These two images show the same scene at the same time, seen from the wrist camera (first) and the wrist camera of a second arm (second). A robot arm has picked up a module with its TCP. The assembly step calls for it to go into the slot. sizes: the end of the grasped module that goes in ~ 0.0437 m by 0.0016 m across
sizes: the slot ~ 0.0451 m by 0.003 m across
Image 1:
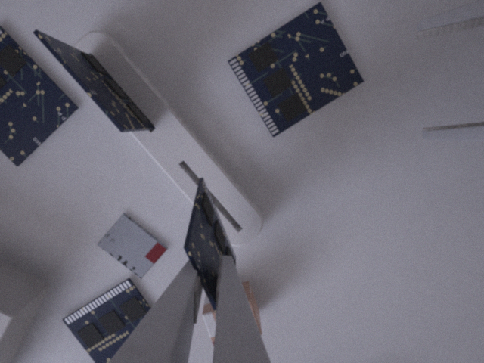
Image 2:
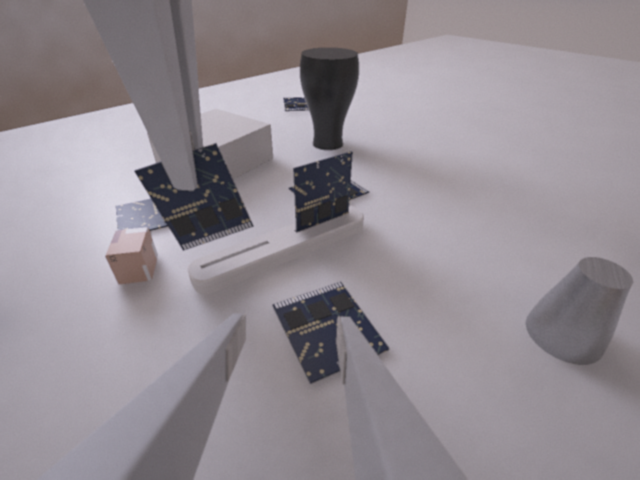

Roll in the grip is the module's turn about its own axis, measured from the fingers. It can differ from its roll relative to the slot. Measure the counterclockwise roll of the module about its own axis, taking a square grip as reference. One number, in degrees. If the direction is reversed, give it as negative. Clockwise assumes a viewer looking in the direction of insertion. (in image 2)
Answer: 21.4

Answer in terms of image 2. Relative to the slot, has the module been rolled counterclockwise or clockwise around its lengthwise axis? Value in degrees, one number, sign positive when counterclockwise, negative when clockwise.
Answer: -21.0

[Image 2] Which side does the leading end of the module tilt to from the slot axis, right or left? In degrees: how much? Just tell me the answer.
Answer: Right, 13.9 degrees

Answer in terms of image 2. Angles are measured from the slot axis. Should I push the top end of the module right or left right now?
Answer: Right

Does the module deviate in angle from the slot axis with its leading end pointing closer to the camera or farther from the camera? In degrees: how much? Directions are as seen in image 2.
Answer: Closer, 6.7 degrees

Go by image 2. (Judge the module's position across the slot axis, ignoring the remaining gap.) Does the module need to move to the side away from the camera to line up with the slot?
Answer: Yes

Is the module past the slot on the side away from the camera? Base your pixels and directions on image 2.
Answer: No

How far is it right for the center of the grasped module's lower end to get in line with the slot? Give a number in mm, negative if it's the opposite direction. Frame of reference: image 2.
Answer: 8

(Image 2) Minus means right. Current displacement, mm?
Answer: 8 mm

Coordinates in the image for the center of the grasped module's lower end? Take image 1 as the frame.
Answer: (218, 218)

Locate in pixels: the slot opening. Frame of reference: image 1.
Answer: (211, 196)

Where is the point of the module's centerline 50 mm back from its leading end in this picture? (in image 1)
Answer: (211, 294)

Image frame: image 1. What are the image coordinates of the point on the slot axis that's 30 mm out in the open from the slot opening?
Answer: (206, 211)

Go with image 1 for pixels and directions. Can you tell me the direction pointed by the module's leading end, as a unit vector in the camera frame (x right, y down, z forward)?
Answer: [-0.01, -0.41, 0.91]

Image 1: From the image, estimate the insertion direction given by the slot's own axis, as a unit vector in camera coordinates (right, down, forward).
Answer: [-0.02, -0.16, 0.99]

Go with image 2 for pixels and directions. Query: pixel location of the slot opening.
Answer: (236, 253)

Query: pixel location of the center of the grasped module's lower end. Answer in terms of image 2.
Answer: (218, 238)

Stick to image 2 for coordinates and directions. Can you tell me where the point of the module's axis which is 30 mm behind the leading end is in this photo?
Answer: (195, 194)

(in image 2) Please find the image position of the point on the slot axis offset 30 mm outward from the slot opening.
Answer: (229, 213)

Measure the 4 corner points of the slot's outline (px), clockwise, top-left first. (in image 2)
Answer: (200, 265), (267, 240), (269, 242), (201, 268)

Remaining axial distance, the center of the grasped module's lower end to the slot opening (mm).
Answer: 15 mm

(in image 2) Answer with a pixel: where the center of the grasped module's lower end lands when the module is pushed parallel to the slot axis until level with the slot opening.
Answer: (222, 257)

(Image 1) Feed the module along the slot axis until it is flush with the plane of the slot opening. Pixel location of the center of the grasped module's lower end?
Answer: (220, 211)
